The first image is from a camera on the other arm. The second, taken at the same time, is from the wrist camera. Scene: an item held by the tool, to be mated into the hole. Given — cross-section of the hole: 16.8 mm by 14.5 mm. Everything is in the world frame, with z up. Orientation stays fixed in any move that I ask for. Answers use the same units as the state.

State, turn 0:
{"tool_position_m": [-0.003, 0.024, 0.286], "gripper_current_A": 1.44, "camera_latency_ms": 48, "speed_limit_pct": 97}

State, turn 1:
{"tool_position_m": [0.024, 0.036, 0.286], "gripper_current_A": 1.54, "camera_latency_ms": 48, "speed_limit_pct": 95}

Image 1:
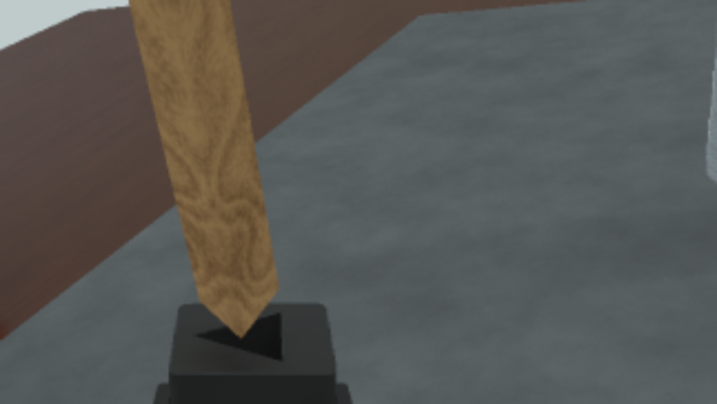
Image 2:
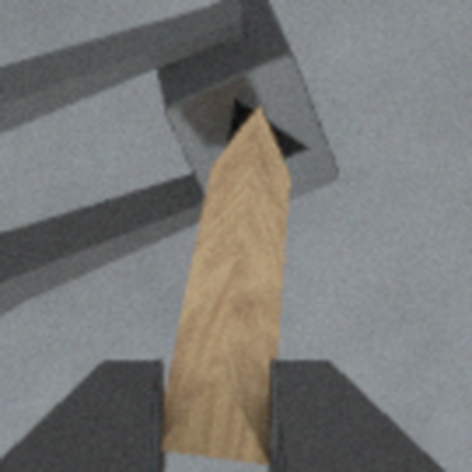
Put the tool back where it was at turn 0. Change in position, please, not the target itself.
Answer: [-0.027, -0.012, 0.000]

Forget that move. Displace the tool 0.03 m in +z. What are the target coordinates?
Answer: [0.024, 0.036, 0.316]
